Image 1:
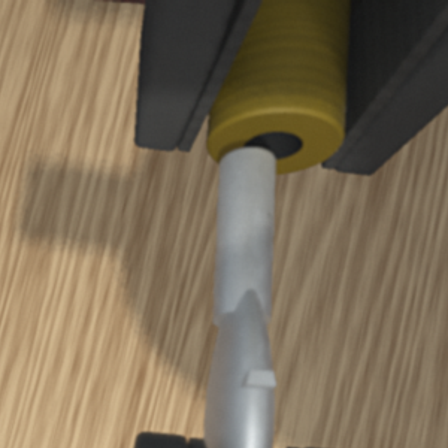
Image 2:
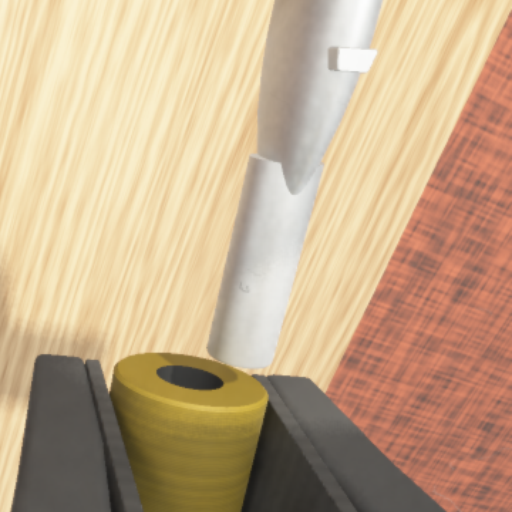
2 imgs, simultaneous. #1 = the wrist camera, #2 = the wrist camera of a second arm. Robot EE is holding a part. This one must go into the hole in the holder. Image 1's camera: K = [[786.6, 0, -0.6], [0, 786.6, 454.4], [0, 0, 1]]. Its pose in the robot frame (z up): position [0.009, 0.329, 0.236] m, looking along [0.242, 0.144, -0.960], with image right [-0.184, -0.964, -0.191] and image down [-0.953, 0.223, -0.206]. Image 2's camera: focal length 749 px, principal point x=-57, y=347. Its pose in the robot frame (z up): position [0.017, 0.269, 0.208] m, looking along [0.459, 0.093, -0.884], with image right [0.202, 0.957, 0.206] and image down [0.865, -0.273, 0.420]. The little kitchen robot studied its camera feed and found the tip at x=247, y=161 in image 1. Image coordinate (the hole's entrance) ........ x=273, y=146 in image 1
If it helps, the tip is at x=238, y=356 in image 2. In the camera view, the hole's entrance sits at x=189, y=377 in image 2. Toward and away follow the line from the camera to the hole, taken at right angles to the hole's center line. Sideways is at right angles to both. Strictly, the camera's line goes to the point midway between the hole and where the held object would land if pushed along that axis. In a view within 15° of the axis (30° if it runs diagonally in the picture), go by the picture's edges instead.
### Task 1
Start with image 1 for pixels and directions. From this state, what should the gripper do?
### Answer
Tilt the part's rear end 3.0° away from the camera, pivoting on its tip. Move the part 3 mm right and 3 mm away from the camera. Then guide it straight in.
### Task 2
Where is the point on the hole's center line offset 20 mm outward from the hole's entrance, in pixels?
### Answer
x=263, y=300
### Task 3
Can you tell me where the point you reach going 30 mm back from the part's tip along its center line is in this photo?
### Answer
x=238, y=399
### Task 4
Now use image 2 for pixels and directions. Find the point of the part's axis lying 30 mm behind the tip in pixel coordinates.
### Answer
x=312, y=50
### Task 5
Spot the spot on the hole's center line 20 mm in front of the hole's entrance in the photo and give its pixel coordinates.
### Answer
x=226, y=193
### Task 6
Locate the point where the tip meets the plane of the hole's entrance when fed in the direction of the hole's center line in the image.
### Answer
x=231, y=388
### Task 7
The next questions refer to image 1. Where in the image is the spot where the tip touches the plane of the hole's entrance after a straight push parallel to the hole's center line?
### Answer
x=249, y=133
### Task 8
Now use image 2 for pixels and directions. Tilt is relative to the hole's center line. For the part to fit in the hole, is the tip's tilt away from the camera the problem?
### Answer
Yes
